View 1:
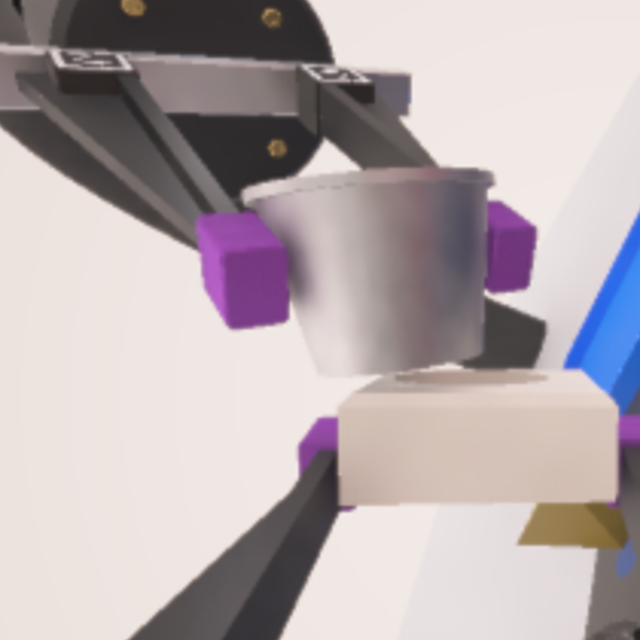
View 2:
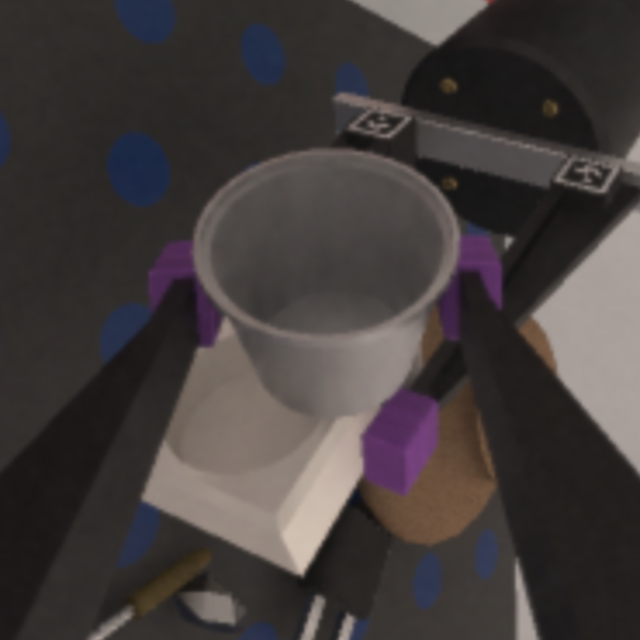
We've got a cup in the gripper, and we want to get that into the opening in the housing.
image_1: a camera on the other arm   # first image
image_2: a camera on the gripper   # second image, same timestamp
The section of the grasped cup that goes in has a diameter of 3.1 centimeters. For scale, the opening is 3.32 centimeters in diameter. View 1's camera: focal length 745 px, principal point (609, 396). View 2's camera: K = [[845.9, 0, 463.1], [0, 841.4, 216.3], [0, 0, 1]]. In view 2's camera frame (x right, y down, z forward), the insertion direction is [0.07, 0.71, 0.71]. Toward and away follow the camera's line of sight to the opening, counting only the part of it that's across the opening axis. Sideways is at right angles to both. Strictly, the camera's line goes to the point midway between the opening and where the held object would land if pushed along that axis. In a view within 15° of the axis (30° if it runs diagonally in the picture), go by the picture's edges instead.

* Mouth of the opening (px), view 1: (472, 377)
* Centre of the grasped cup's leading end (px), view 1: (402, 361)
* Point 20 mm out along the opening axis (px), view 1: (472, 282)
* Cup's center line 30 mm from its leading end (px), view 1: (376, 202)
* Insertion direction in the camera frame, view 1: [-0.02, 0.99, 0.12]
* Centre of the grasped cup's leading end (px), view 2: (335, 349)
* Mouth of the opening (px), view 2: (246, 397)
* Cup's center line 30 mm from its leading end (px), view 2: (329, 247)
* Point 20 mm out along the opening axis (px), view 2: (218, 335)
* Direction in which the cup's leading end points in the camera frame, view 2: [-0.07, 0.70, 0.71]
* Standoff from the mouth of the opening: 4 mm
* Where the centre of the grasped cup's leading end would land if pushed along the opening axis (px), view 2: (338, 362)
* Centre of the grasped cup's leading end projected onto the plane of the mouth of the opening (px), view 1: (402, 383)
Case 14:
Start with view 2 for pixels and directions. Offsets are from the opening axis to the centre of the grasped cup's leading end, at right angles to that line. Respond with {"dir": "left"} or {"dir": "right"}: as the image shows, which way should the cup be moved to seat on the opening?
{"dir": "left"}
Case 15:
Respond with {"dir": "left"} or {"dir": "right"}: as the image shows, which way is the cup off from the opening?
{"dir": "right"}
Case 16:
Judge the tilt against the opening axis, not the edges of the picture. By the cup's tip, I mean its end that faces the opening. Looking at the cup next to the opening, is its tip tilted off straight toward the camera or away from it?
Its tip is tilted off away from the camera.
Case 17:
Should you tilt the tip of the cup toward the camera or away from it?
toward
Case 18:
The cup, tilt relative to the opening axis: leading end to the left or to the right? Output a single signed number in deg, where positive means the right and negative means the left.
-7
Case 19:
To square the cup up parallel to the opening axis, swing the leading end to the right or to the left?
Right
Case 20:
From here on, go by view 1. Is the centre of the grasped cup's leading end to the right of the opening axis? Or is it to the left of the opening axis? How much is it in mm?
Left, 14 mm
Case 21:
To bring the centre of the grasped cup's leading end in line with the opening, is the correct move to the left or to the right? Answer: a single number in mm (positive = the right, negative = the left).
14
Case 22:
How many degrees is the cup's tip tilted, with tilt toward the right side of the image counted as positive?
8°
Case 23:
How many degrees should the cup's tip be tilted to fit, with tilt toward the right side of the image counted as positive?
-8°
